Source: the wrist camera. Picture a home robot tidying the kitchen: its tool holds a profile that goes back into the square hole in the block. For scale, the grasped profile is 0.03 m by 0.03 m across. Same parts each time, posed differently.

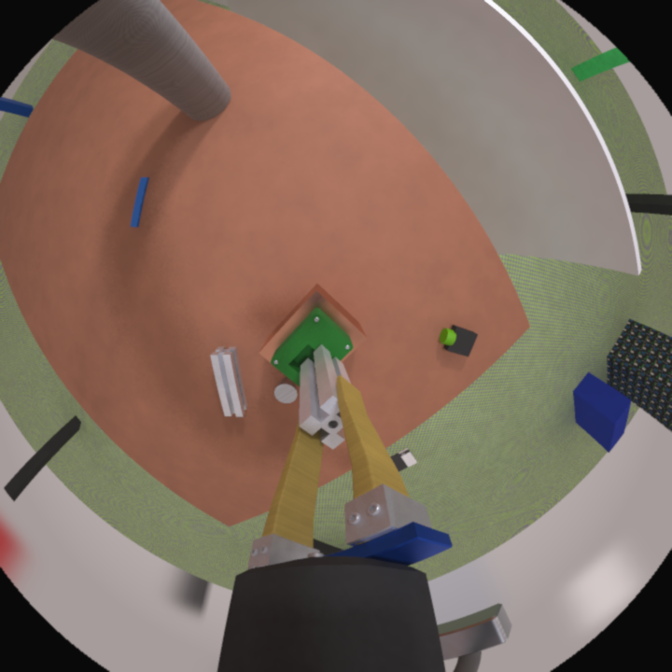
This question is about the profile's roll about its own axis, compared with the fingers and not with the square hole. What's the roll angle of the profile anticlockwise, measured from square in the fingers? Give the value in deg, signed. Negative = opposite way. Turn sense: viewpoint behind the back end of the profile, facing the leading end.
0

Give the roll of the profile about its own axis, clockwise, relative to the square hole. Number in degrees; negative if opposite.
+1

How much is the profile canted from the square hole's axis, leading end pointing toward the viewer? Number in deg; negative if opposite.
-4
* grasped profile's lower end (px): (321, 364)
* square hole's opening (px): (309, 364)
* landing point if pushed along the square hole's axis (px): (321, 360)
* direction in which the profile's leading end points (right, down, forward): [-0.10, -0.25, 0.96]
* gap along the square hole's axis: 10.1 mm

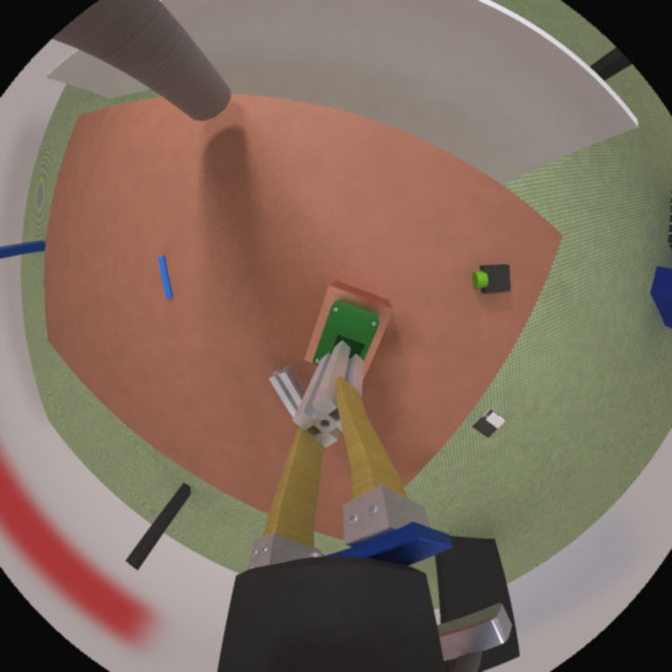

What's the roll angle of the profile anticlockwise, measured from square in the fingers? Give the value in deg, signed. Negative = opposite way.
0

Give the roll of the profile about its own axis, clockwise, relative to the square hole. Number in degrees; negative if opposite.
+26

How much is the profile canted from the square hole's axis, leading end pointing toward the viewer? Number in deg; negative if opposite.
0
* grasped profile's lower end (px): (342, 360)
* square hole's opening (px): (346, 352)
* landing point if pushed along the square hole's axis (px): (344, 350)
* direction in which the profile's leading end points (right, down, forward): [0.15, -0.29, 0.95]

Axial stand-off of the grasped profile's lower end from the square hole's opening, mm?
Unclear at this size: about 18 to 46 mm. A closer look would settle it.

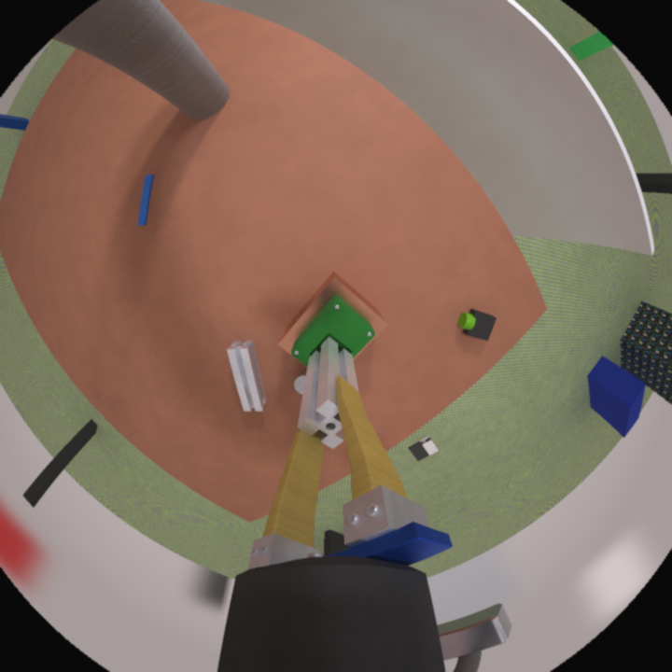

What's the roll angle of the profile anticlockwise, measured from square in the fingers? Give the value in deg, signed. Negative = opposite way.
+4

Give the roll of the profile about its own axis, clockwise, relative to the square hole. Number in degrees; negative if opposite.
0

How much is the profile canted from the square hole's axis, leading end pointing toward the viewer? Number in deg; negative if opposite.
0
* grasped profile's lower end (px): (330, 356)
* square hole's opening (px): (330, 353)
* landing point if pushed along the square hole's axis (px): (330, 353)
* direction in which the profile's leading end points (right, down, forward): [0.00, -0.35, 0.94]
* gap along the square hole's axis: 8.3 mm

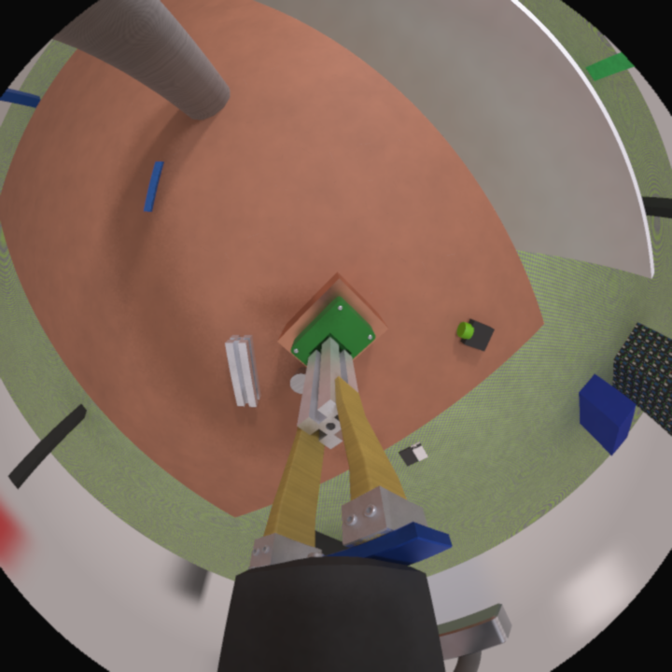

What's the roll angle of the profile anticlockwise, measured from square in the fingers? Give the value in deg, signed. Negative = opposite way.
0

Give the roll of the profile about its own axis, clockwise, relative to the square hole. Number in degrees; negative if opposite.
0

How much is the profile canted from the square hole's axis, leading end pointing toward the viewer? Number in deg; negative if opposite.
0
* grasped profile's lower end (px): (330, 357)
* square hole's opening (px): (330, 353)
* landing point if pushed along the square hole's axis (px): (330, 353)
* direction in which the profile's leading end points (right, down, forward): [0.00, -0.34, 0.94]
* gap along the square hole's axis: 8.6 mm

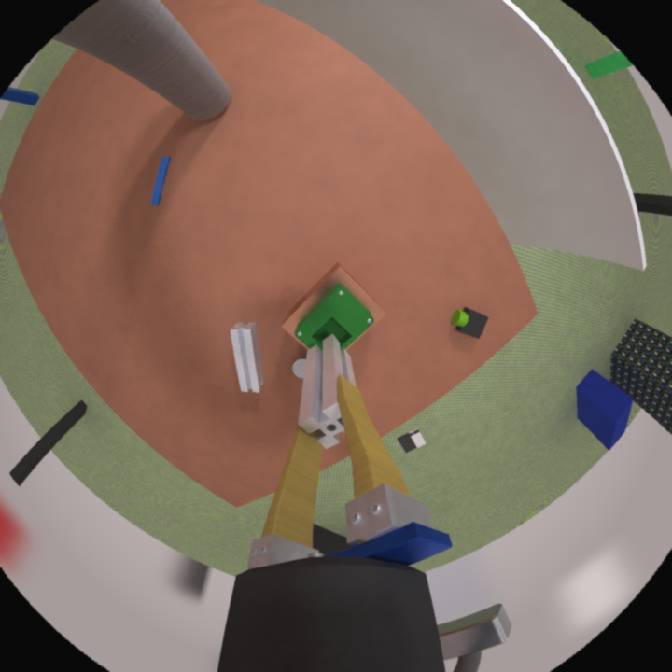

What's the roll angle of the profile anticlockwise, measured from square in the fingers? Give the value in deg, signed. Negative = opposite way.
-10

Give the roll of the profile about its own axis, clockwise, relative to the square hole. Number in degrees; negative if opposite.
+10

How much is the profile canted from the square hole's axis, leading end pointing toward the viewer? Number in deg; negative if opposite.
+2
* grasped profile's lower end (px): (329, 353)
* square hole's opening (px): (331, 336)
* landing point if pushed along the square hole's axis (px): (329, 341)
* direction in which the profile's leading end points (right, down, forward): [-0.02, -0.39, 0.92]

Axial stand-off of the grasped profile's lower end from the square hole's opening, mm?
Unclear at this size: about 21 to 49 mm. A closer look would settle it.

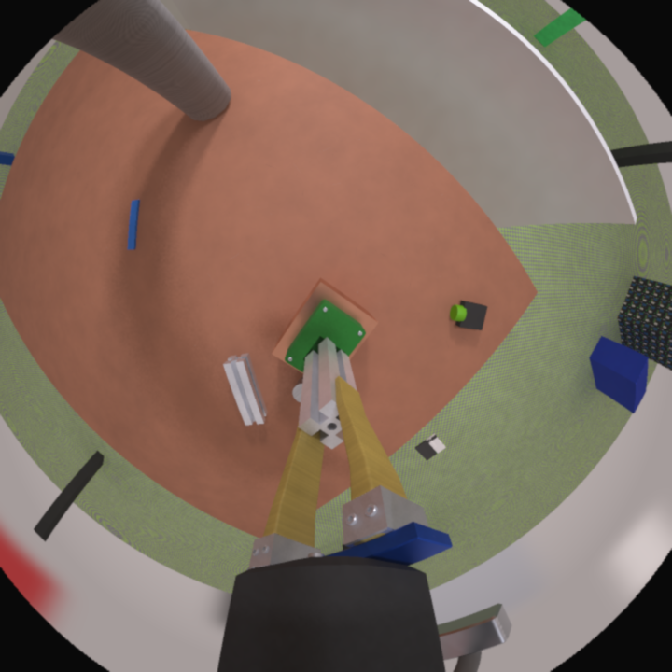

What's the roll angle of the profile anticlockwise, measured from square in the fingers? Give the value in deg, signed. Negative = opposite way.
0

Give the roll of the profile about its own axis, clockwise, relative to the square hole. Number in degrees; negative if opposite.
+9

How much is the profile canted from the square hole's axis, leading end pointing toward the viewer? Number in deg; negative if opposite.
+3
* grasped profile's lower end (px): (327, 357)
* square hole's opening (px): (323, 356)
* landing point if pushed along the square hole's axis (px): (326, 353)
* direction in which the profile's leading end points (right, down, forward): [-0.04, -0.34, 0.94]

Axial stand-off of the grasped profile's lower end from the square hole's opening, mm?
Unclear at this size: about 0 to 27 mm. A closer look would settle it.

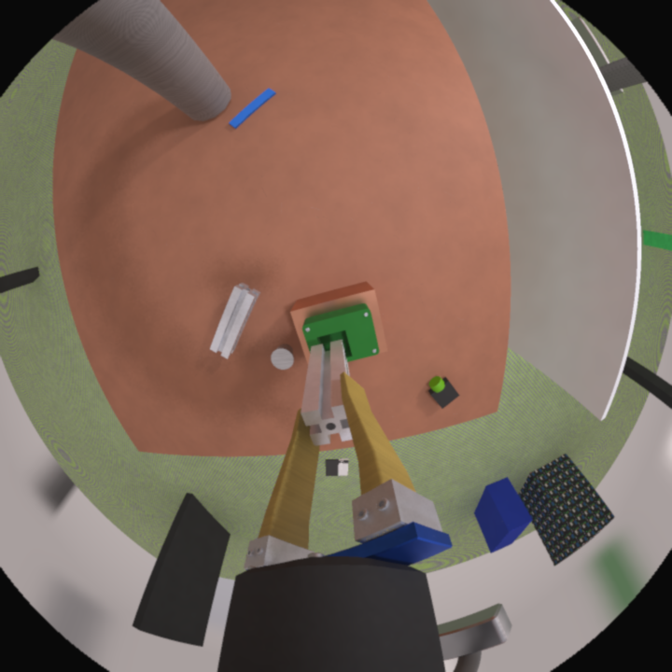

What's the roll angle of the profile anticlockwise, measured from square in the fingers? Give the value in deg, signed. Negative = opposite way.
-32

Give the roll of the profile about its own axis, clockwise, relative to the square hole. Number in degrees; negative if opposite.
+1

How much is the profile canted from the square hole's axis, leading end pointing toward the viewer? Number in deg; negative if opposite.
0
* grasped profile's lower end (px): (330, 356)
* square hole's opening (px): (334, 347)
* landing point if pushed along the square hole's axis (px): (330, 347)
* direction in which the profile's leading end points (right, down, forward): [0.00, -0.35, 0.94]

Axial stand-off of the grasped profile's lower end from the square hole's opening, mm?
Unclear at this size: about 15 to 43 mm. A closer look would settle it.

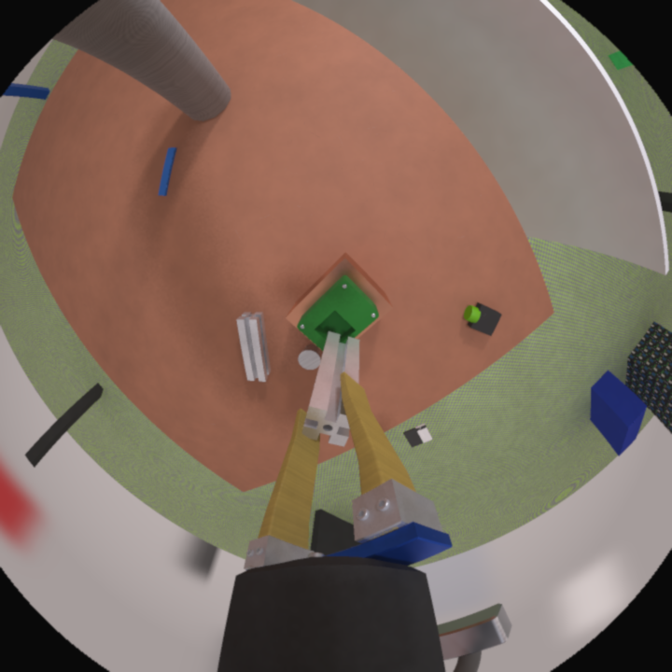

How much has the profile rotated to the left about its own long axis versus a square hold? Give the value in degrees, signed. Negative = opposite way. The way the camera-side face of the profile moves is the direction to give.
+30

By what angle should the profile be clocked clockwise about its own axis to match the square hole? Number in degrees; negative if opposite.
+31

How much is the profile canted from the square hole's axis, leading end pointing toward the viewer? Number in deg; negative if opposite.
+2
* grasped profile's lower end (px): (340, 348)
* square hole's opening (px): (334, 329)
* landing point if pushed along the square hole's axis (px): (341, 336)
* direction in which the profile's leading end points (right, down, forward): [0.11, -0.44, 0.89]

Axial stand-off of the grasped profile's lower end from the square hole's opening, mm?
Unclear at this size: about 19 to 47 mm. A closer look would settle it.
